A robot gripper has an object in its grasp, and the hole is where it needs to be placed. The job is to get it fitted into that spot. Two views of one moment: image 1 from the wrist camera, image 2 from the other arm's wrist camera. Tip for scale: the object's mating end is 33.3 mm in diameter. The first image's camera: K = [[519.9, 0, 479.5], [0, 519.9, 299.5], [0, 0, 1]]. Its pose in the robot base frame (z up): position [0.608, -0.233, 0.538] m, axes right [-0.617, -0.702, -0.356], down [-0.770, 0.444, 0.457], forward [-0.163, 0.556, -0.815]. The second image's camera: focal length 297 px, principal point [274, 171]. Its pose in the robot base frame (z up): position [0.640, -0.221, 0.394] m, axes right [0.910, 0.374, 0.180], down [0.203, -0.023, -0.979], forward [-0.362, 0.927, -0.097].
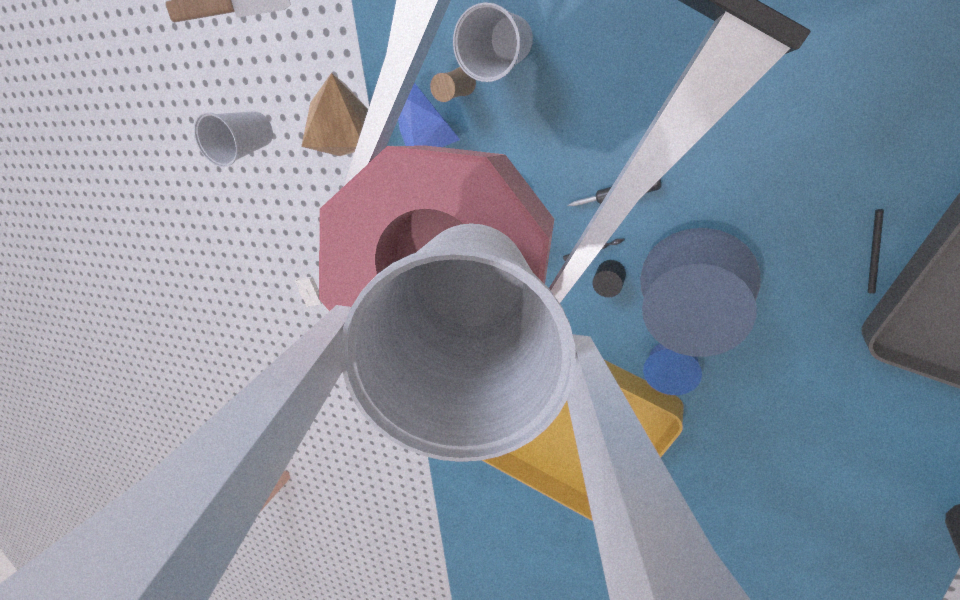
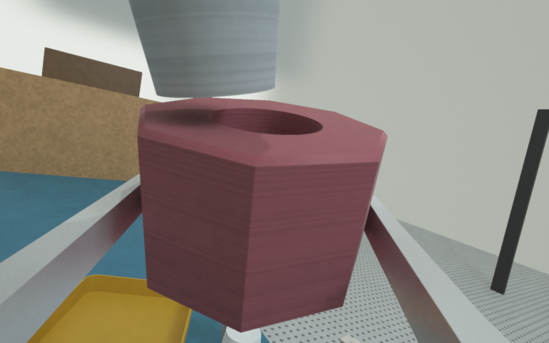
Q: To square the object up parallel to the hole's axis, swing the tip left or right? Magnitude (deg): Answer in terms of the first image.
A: Right, 8°
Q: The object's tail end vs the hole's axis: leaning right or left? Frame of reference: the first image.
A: Right
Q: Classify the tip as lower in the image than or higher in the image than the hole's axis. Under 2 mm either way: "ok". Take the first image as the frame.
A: ok
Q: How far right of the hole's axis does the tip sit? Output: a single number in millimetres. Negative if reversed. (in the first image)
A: 16
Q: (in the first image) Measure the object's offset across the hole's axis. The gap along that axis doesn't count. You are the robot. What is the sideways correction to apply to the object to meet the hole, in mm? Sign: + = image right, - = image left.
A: -16 mm
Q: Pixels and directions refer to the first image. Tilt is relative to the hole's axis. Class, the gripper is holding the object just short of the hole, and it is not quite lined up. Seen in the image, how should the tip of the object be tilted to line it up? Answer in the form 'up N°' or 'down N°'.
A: down 4°
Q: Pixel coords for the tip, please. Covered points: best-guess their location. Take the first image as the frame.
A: [472, 277]
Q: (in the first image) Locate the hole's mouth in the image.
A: [428, 264]
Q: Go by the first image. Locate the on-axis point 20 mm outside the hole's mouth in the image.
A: [409, 280]
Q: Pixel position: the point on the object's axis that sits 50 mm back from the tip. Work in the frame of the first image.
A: [459, 349]
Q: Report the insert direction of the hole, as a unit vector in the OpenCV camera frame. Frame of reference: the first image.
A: [0.17, -0.28, 0.94]
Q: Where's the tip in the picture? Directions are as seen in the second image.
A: [217, 89]
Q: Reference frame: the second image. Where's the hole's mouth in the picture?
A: [266, 119]
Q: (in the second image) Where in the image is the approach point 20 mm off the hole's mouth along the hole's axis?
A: [273, 52]
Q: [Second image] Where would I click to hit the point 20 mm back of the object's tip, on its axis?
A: [208, 11]
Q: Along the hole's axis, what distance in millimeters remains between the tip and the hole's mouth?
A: 8 mm
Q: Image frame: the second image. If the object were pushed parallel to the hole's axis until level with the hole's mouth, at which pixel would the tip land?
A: [216, 118]
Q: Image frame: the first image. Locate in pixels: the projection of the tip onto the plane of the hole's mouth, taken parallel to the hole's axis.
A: [477, 271]
